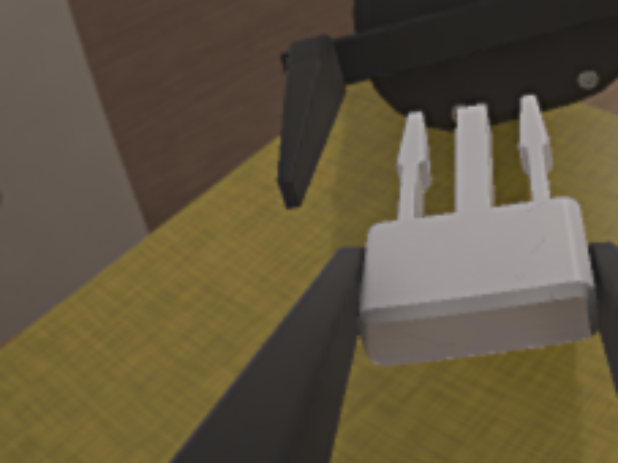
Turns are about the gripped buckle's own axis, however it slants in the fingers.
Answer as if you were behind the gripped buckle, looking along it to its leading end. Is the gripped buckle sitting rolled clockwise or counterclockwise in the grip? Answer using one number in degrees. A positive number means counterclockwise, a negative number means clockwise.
9

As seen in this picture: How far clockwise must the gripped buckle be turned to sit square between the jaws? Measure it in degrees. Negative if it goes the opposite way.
9

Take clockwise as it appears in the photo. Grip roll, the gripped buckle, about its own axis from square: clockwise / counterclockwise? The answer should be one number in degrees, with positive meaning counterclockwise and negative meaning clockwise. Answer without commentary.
9

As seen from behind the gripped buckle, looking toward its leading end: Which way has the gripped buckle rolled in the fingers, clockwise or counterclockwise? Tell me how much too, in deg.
9° counterclockwise
